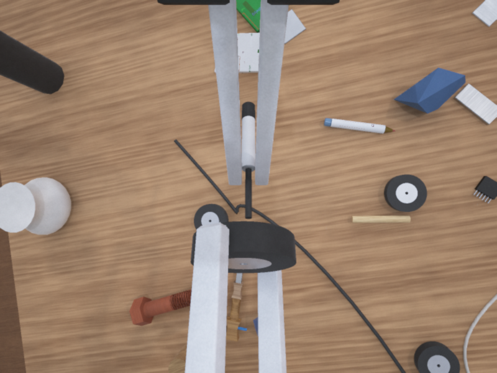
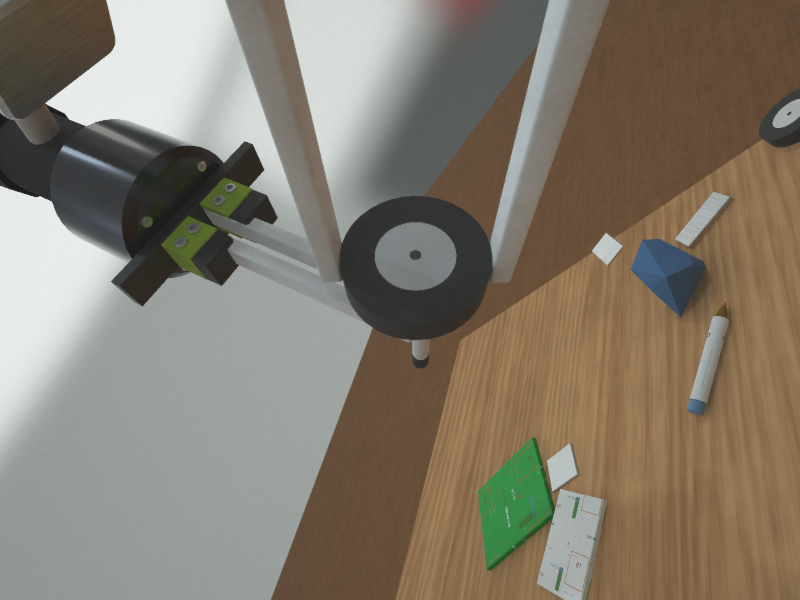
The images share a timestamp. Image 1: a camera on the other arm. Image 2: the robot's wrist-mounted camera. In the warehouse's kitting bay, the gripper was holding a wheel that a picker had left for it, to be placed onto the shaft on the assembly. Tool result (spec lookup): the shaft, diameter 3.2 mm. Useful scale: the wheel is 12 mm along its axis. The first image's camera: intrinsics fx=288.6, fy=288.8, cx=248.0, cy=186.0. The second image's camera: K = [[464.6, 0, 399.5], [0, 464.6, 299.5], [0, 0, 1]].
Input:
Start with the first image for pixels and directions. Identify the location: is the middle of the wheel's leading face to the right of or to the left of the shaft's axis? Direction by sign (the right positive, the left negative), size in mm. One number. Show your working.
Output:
Leading end at (243, 237), shaft at (248, 217)
Gap along the axis ≈ 9.8 mm
Pushed straight on, it lands at (243, 216)
Its miss has a component of 4.5 px to the left
Scale that way ≈ 2.17 px/mm
Offset = 4.5 / 2.17 = 2.1 mm
Answer: -2.1
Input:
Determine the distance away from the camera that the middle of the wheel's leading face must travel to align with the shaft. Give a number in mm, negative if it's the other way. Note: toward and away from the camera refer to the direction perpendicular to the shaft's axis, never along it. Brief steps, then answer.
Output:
The first image: leading end at (243, 237), shaft at (248, 217)
The second image: leading end at (415, 275), shaft at (422, 288)
Let g be the gap along the axis, d the offset away from the first image's camera, and s the offset to the right in the first image
s ≈ -2.1 mm
In the first image it looks 8.6 mm out along the axis: 0.94 g + 0.35 d = 8.6
In the second image it looks -2.3 mm across the axis (right is positive): 0.9 d + 0.44 s = -2.3
Solving: g = 9.7 mm, d = -1.5 mm
Answer: 1.5
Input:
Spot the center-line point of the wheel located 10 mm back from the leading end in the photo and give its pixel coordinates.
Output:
(243, 260)
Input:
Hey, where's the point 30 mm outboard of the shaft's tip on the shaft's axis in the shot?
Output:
(248, 285)
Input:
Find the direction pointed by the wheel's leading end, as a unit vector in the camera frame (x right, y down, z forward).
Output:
[0.00, -0.90, 0.44]
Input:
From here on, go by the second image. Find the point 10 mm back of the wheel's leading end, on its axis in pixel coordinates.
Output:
(415, 258)
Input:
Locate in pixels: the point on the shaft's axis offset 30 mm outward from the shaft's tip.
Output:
(424, 234)
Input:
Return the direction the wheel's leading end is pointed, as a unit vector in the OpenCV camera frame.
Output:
[0.03, 0.47, 0.88]
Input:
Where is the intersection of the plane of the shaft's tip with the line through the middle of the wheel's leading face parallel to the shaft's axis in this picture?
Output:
(415, 291)
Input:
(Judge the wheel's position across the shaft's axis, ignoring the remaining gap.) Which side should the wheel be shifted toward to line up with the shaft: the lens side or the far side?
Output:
the far side
